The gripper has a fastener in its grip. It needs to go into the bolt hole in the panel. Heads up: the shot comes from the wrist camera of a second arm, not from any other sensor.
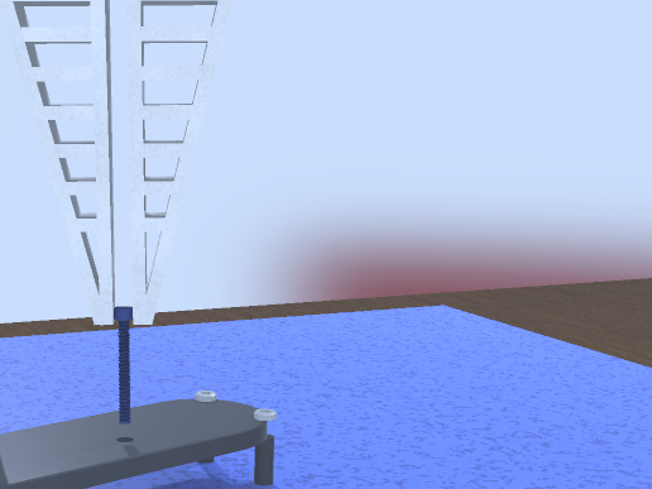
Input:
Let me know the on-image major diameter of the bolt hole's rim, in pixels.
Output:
18
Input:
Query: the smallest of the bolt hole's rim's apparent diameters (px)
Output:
5
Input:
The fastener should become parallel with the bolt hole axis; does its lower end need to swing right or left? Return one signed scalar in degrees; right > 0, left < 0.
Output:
0
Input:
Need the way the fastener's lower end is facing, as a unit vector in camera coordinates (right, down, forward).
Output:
[0.00, 0.99, 0.16]
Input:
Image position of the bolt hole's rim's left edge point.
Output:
[116, 439]
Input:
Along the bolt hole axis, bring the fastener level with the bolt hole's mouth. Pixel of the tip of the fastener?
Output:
[125, 439]
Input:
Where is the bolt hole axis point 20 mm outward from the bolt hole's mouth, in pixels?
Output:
[124, 358]
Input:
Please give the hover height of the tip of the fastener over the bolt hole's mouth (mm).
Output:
4.2
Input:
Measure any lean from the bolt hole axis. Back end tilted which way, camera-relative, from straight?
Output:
Away from the camera.
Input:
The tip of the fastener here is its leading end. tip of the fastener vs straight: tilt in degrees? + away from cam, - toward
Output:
-5°
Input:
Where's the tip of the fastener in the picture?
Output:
[125, 422]
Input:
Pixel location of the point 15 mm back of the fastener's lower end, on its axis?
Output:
[124, 360]
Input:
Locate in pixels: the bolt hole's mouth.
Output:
[125, 439]
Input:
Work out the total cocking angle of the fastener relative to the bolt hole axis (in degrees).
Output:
5
